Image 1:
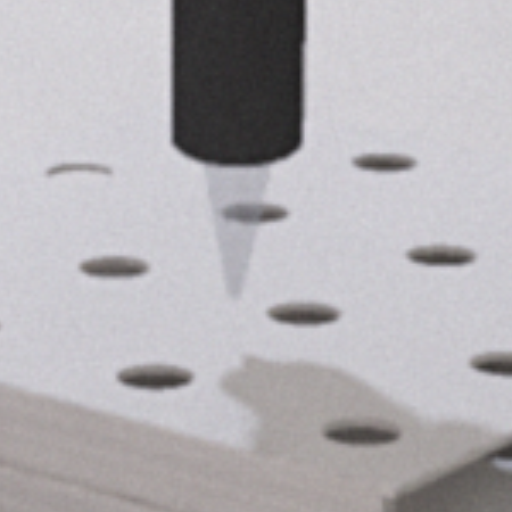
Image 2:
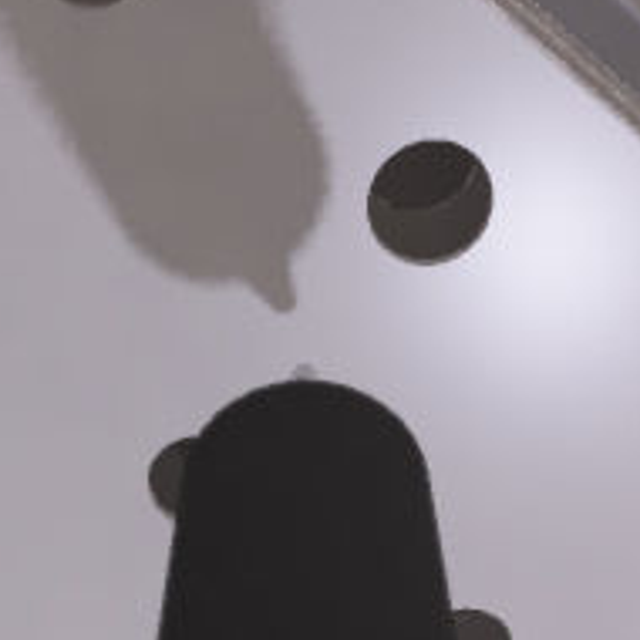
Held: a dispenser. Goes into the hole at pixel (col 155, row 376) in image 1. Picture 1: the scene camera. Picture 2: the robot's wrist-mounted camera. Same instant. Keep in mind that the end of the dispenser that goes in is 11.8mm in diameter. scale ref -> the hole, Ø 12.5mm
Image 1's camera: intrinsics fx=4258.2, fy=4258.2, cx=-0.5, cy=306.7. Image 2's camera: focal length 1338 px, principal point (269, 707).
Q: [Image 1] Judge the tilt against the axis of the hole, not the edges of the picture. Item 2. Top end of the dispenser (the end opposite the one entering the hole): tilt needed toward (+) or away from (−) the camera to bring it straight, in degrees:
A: -4°
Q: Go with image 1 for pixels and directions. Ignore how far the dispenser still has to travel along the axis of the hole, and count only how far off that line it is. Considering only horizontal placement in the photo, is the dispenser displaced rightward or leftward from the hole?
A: It's displaced rightward.
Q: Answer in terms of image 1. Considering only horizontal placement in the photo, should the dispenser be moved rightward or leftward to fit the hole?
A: It should be moved leftward.
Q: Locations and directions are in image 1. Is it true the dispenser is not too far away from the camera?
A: No
